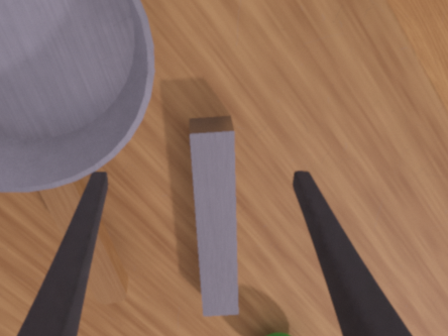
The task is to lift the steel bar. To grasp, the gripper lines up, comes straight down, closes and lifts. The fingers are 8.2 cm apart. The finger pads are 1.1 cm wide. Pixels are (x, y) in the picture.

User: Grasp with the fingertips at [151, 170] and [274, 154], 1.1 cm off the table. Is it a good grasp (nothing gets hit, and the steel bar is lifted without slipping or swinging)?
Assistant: No.
